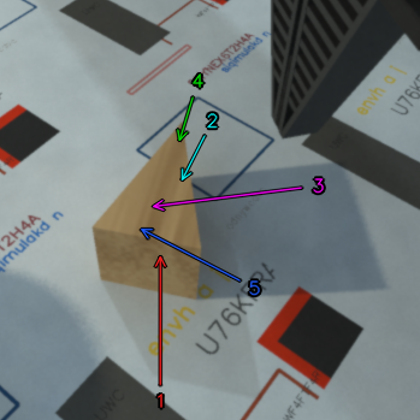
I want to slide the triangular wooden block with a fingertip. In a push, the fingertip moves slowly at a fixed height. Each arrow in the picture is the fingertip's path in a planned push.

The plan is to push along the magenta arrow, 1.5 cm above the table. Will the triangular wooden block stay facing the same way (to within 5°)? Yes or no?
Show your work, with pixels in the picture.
The push goes from [301, 187] to [153, 206].
In the picture, it goes mostly left.
The center of mass is at [159, 223].
The push's line passes above the center of mass.
Pushing left, above the center of mass, turns it counterclockwise.
Answer: No
